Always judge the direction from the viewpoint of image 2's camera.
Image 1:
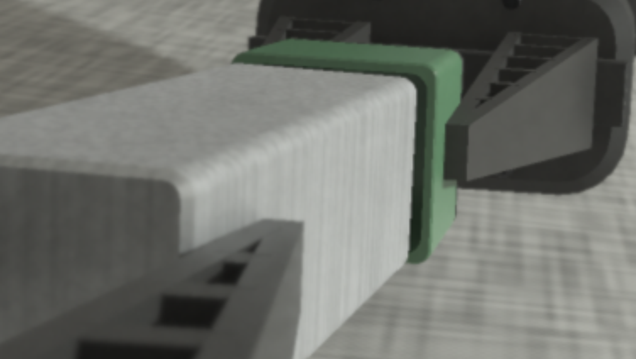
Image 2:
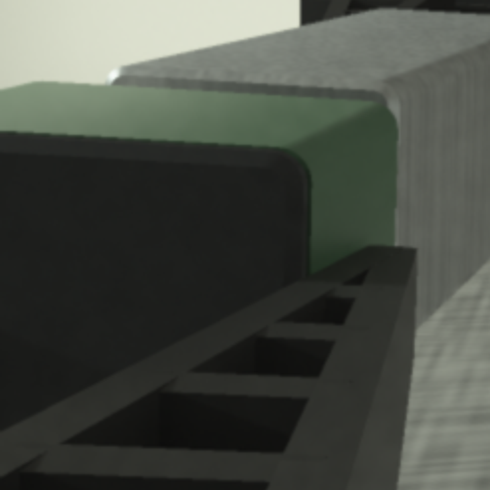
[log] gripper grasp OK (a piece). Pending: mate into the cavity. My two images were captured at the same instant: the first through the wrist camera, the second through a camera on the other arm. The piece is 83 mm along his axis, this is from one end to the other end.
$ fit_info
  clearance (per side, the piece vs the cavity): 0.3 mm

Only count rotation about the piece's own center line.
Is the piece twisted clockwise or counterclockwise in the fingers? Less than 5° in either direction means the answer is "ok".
ok
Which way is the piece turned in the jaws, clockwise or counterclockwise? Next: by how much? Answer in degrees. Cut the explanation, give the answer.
0°
